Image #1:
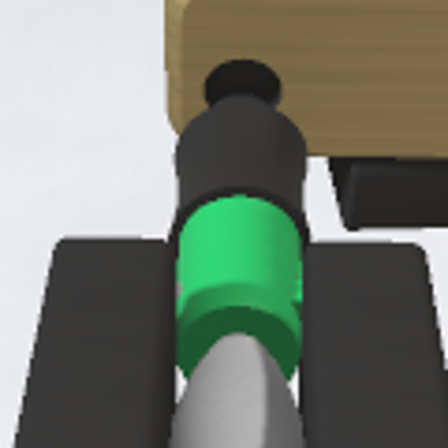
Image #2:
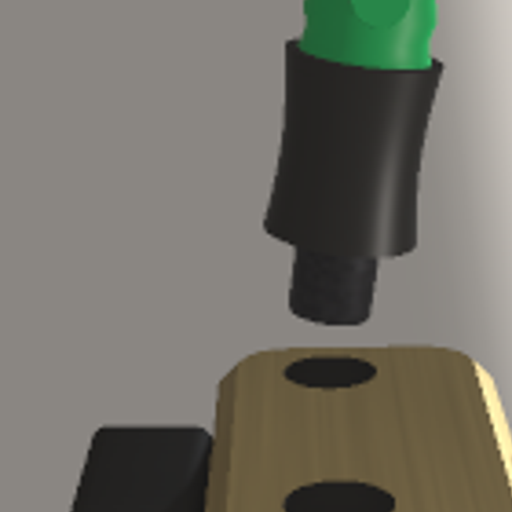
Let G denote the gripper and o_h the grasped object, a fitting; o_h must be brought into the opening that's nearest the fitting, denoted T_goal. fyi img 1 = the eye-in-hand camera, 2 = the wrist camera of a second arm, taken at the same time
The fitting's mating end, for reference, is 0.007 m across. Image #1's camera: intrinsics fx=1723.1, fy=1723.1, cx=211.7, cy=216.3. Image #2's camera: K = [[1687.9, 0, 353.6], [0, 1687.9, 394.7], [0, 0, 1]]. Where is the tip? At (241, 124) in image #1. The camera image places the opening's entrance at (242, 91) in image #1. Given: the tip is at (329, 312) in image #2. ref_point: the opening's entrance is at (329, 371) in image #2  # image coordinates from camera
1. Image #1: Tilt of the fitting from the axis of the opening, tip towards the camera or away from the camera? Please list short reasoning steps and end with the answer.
Tip at (241, 124)
30 mm back along its center line: (239, 304)
If it were straight, that would be at (237, 343)
The difference has a component of 35.9 px towards the camera
At about 8.56 px/mm, that's 35.9 / 8.56 = 4.2 mm
Its tail end leans asin(4.2 / 30) = 8° that way, so its tip points away from the camera
=> away

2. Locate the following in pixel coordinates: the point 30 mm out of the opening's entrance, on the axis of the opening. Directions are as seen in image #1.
(238, 299)

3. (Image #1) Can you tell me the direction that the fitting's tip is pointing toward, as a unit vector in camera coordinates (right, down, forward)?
[0.02, -0.54, 0.84]

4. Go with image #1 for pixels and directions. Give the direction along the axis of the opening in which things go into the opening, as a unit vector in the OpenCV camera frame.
[0.03, -0.66, 0.75]

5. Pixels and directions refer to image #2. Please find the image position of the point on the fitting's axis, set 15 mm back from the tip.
(353, 136)

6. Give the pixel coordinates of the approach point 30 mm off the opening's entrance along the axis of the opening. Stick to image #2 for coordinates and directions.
(326, 12)

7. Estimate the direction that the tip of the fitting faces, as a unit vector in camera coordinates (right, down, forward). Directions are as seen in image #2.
[-0.14, 0.92, 0.36]

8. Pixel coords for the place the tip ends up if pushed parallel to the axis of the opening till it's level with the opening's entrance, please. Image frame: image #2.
(329, 371)

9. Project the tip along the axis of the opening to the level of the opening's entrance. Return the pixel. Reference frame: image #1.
(242, 91)

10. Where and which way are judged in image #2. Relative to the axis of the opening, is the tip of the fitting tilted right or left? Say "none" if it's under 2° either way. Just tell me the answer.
left

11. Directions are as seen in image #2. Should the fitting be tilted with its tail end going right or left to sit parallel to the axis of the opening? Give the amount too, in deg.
8° left
